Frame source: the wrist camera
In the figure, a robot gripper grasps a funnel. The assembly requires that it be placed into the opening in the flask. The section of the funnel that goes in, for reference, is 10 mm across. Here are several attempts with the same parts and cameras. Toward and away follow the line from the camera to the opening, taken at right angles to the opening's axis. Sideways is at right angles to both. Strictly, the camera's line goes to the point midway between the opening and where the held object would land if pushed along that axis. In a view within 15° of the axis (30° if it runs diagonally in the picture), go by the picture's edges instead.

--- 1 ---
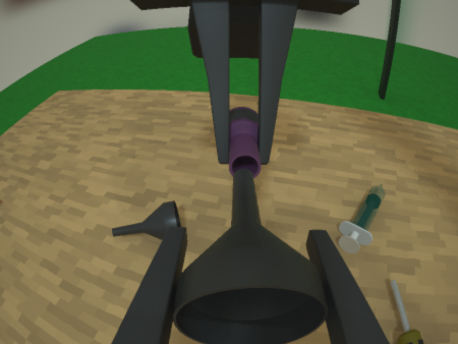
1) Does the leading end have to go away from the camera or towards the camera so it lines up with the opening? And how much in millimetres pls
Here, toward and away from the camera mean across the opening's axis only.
away, 2 mm

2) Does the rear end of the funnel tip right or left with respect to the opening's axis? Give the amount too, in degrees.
0°

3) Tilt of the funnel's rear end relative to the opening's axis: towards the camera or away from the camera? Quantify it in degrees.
away, 4°

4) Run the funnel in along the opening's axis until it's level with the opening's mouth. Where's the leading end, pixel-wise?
x=242, y=163

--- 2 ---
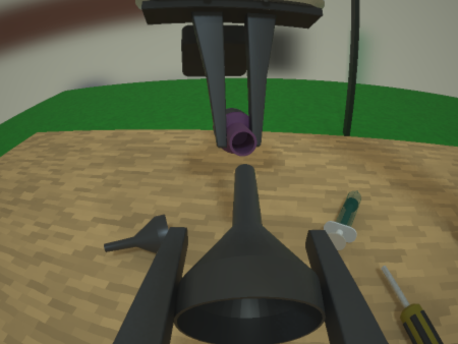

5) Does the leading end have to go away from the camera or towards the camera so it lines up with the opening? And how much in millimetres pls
0 mm

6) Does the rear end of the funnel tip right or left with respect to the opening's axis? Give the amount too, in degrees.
left, 16°

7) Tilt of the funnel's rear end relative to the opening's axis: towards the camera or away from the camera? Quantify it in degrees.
away, 14°

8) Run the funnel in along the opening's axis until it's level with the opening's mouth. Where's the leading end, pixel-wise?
x=233, y=149

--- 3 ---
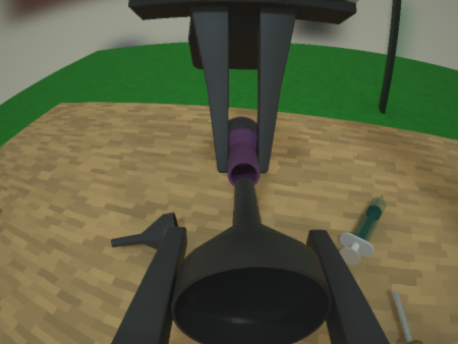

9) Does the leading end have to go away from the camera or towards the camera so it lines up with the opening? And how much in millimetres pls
0 mm

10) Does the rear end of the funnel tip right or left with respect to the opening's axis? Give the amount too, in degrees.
0°

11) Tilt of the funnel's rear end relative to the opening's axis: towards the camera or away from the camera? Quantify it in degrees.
0°

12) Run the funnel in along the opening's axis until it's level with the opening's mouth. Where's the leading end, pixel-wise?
x=243, y=175

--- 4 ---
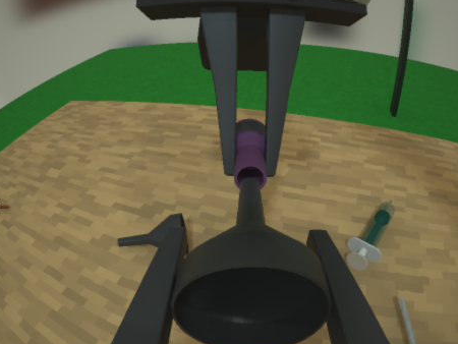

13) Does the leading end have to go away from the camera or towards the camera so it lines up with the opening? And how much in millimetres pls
0 mm

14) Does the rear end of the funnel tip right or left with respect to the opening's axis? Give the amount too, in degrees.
0°

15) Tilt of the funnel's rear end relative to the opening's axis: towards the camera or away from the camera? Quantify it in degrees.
0°

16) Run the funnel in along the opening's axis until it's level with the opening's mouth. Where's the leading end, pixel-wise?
x=249, y=177

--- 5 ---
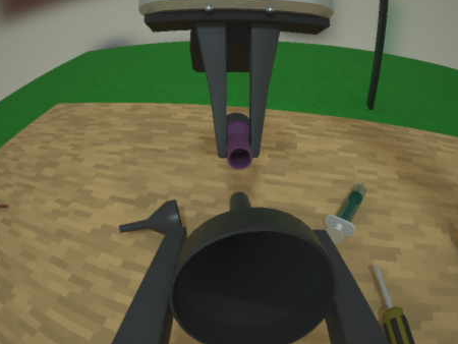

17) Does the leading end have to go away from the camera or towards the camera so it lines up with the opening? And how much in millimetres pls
0 mm

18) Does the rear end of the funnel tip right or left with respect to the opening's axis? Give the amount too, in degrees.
right, 2°

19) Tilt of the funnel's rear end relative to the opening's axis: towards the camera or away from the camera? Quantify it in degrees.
towards, 12°

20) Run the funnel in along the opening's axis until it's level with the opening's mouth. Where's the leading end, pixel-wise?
x=234, y=158
